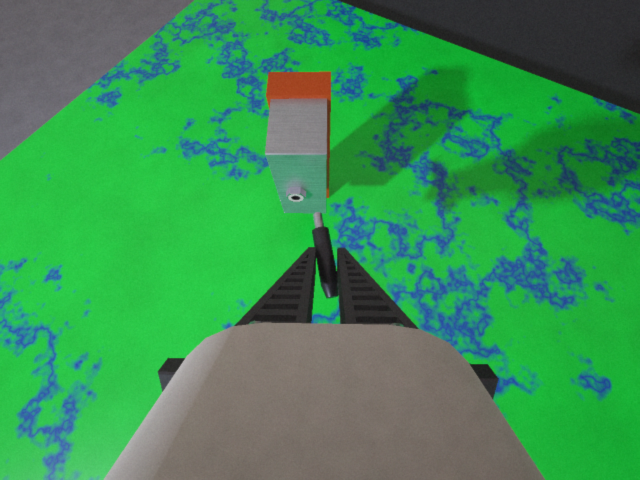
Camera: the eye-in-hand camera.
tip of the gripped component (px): [317, 213]
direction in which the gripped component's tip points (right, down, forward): [-0.16, -0.93, 0.34]
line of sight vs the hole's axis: 61.1 deg
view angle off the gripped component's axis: 64.3 deg
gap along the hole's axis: 16 mm
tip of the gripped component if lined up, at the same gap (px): [294, 219]
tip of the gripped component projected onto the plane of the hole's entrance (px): [317, 190]
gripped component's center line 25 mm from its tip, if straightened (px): [316, 253]
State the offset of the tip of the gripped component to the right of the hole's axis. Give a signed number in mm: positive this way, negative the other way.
14
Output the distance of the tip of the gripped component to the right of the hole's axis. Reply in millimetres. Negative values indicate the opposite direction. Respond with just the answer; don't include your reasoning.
14
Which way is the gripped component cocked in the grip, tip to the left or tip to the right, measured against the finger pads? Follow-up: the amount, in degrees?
10.3 deg left
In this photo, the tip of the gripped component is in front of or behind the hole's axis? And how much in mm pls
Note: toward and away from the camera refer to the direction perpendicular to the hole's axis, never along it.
11 mm in front
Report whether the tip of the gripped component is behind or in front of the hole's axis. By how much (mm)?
11 mm in front
